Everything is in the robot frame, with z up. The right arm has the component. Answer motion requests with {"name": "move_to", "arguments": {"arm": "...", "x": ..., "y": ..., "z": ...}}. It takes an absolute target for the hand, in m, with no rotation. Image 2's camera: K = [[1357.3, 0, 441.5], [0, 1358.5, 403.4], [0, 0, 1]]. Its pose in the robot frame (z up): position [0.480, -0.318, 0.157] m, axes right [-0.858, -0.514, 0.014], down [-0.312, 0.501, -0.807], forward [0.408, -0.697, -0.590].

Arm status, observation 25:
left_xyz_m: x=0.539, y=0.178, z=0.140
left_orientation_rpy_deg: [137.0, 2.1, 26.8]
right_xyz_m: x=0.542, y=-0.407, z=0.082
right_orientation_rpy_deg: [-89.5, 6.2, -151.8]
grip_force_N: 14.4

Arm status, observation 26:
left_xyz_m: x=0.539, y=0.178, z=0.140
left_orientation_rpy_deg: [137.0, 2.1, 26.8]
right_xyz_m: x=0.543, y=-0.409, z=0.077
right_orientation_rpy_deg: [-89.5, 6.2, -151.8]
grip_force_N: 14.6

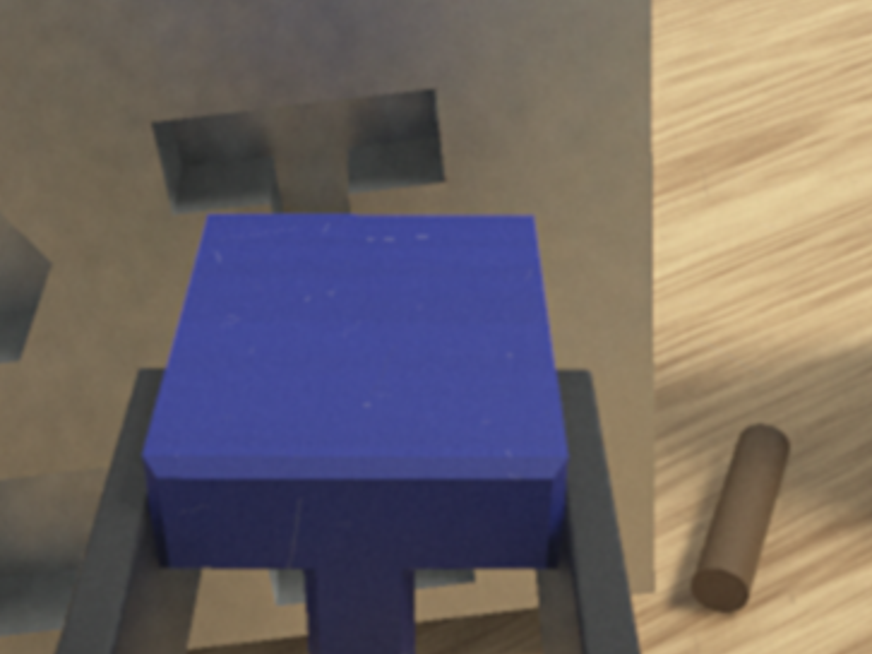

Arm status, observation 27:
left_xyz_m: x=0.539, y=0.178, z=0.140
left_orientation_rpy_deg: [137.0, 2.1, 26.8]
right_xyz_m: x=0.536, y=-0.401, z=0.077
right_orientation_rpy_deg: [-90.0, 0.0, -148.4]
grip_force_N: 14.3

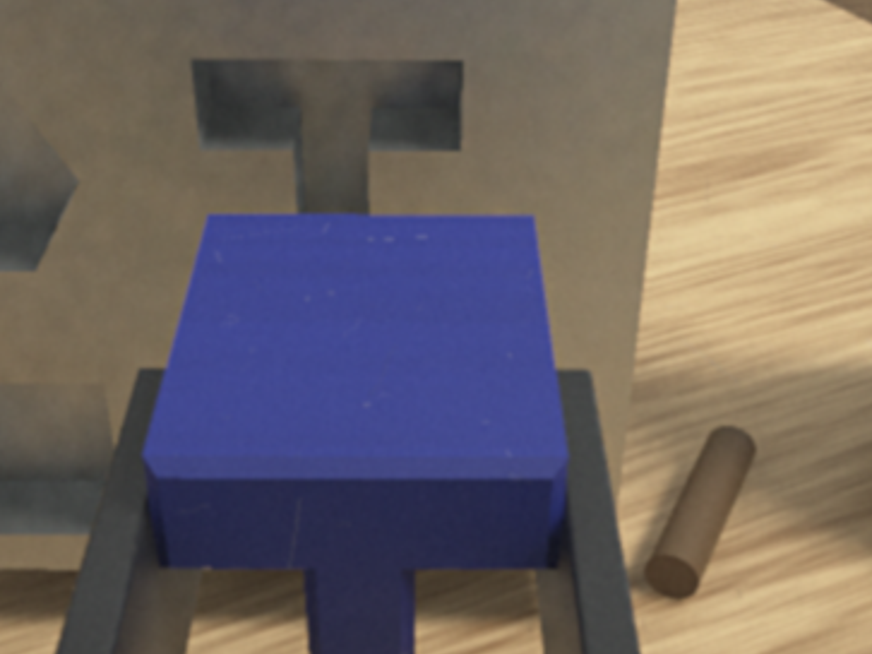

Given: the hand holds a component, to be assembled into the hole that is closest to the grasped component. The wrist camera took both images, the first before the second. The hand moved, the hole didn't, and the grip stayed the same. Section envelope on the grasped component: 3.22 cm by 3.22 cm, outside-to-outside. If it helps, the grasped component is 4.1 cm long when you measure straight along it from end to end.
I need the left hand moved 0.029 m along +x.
{"name": "move_to", "arguments": {"arm": "left", "x": 0.568, "y": 0.178, "z": 0.140}}
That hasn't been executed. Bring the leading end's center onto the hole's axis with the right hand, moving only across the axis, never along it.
{"name": "move_to", "arguments": {"arm": "right", "x": 0.541, "y": -0.398, "z": 0.079}}
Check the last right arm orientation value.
[-90.0, 0.0, -148.4]
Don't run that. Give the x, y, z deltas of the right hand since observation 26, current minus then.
x=-0.007, y=0.008, z=0.000
